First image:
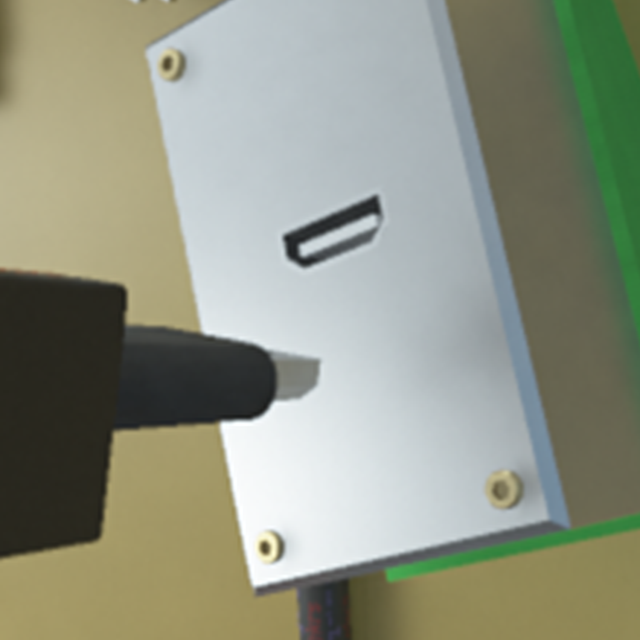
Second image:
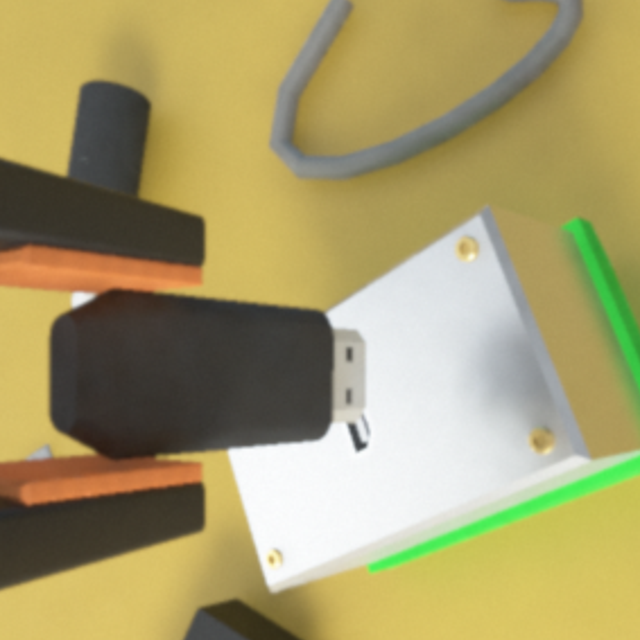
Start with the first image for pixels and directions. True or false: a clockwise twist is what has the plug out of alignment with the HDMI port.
True
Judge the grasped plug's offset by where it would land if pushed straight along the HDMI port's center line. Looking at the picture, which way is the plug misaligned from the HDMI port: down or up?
Down
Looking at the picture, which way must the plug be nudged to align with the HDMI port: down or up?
Up
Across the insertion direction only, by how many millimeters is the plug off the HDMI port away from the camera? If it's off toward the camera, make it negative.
-5.7 mm
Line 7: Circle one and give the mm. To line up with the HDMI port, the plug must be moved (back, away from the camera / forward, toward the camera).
Back, away from the camera, 5.7 mm
